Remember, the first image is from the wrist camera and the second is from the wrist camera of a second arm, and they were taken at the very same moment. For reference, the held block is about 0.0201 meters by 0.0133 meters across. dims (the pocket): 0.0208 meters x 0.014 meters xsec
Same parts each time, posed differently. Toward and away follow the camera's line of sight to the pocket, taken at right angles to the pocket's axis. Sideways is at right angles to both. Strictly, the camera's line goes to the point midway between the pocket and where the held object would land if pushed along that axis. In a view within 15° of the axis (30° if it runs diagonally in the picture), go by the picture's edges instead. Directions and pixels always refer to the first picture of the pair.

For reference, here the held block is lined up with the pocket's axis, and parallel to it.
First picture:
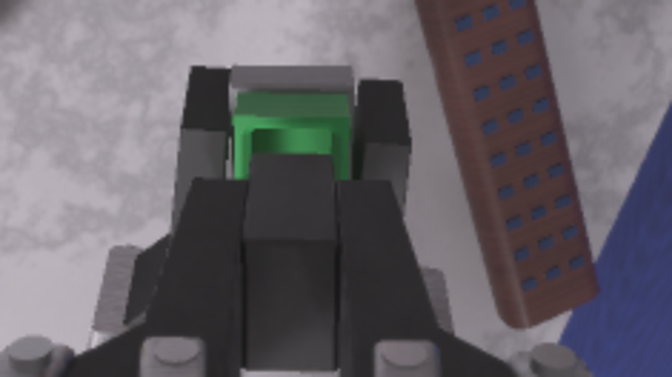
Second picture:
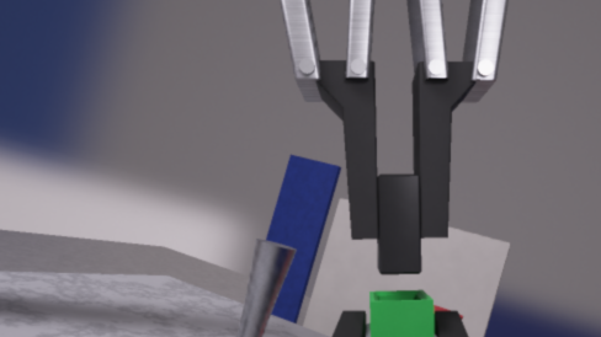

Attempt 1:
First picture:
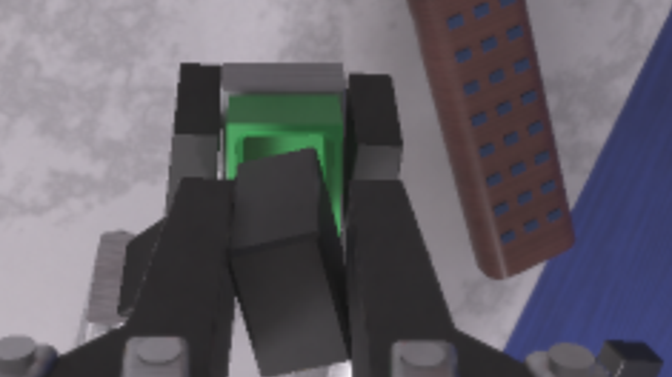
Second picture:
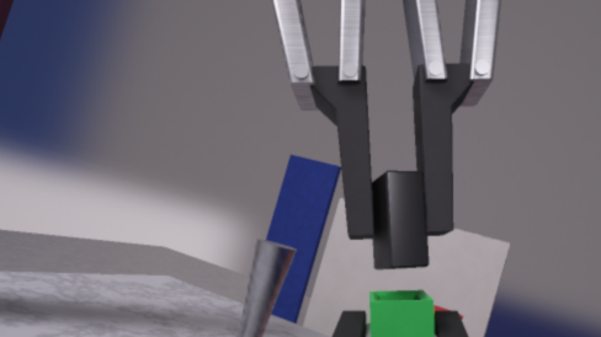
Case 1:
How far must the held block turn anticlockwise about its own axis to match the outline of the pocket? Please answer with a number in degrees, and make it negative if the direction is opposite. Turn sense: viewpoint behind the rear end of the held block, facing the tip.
-15

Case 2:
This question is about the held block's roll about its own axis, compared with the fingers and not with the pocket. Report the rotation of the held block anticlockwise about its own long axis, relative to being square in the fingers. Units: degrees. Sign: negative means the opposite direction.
15
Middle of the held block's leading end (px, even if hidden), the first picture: (290, 208)

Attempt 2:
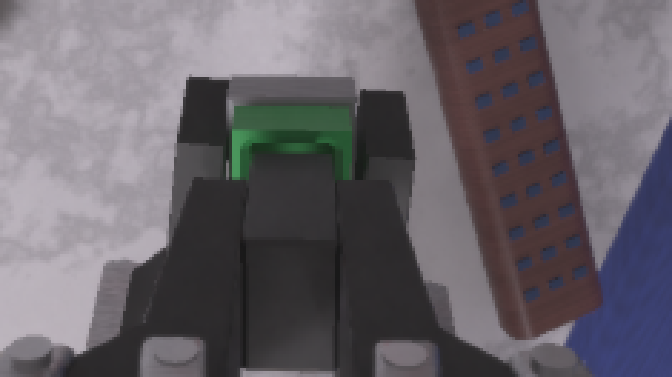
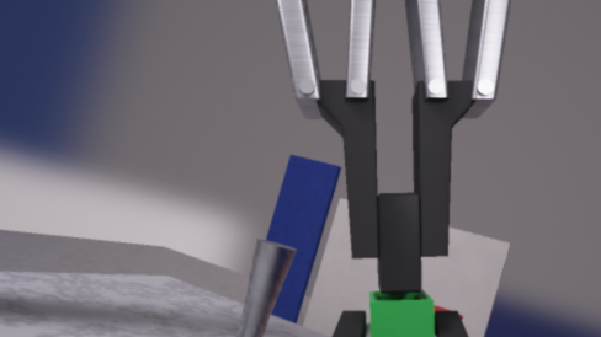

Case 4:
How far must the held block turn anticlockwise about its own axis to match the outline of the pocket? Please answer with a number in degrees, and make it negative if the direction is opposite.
0

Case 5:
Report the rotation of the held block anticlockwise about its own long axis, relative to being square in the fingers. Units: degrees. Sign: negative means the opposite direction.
0
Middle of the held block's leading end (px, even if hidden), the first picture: (291, 208)

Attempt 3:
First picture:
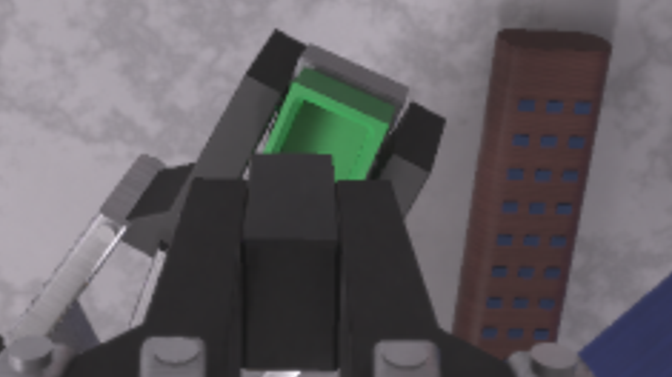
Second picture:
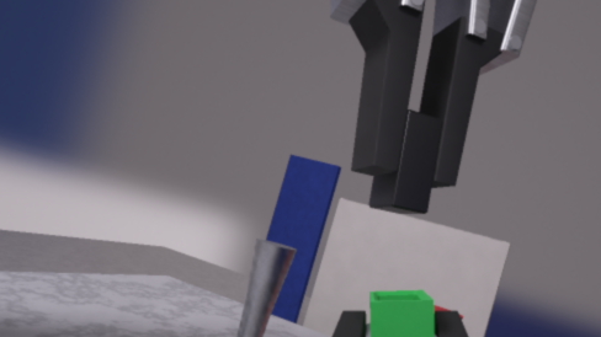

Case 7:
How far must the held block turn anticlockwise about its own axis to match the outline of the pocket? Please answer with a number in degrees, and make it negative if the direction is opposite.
-22

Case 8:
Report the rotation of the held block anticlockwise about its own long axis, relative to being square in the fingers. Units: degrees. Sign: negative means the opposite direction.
0
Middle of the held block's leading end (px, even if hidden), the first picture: (291, 208)

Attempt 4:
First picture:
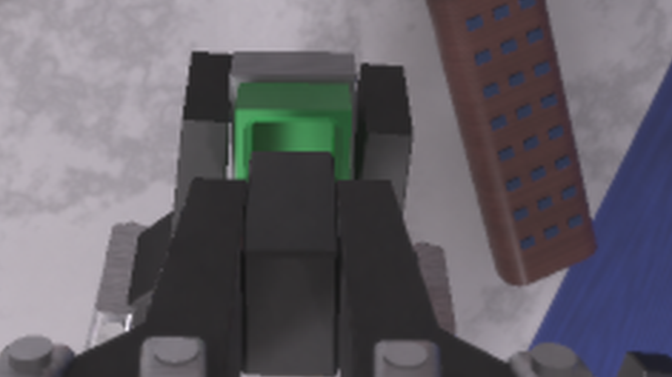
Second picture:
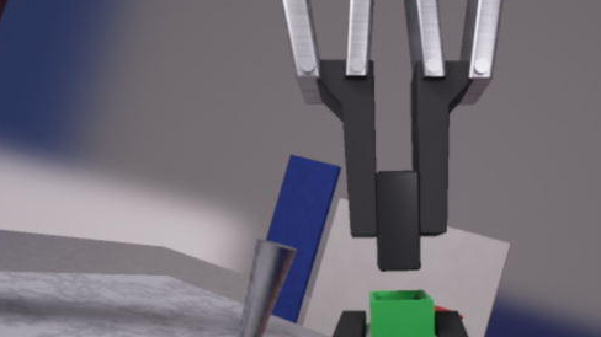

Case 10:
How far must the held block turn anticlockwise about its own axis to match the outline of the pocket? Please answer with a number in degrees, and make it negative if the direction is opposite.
0

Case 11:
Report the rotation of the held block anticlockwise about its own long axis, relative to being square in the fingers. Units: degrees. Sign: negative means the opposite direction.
0
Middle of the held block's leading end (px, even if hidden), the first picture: (291, 204)
